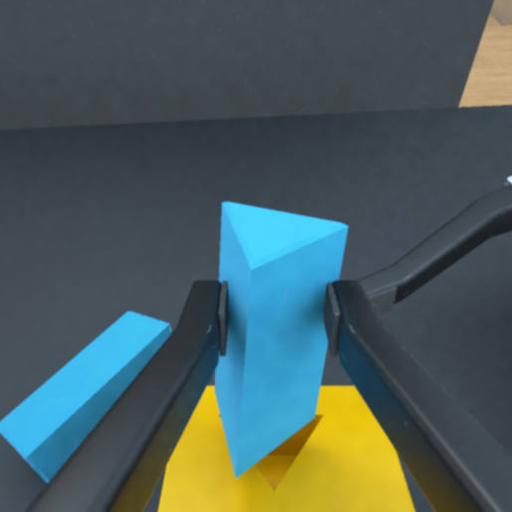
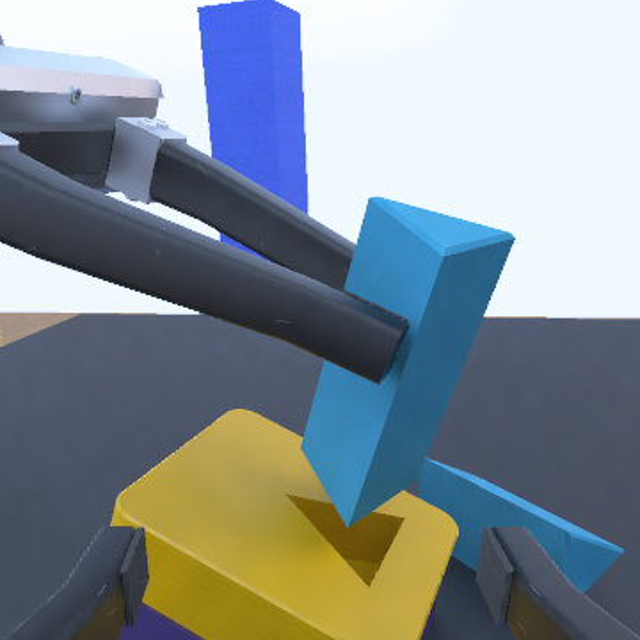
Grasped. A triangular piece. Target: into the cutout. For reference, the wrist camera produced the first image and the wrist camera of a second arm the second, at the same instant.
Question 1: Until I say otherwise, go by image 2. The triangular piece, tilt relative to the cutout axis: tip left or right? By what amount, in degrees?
Right, 5 degrees
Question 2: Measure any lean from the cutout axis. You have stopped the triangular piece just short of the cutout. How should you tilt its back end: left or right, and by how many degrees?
Right, 5°
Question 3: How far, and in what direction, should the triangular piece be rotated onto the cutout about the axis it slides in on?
16 degrees counterclockwise
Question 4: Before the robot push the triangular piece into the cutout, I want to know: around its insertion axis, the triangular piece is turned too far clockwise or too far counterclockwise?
Too far clockwise
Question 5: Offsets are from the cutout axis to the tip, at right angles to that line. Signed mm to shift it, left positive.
-5.8 mm
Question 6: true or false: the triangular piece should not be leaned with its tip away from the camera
true
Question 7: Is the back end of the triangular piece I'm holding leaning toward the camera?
Yes.
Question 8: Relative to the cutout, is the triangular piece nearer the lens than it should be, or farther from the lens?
Farther
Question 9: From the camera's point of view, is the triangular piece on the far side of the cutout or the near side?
The far side
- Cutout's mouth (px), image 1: x=272, y=437
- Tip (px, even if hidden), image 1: x=255, y=428
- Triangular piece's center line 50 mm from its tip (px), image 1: x=266, y=315
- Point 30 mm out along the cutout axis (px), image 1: x=273, y=372
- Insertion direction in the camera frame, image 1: [0.00, 0.91, 0.41]
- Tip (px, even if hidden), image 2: x=354, y=486
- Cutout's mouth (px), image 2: x=353, y=531
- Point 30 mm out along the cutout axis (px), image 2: x=392, y=453
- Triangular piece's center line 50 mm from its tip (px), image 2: x=404, y=340
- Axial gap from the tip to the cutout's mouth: 10.2 mm
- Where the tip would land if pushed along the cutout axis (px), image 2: x=342, y=511
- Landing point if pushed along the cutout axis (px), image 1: x=255, y=450
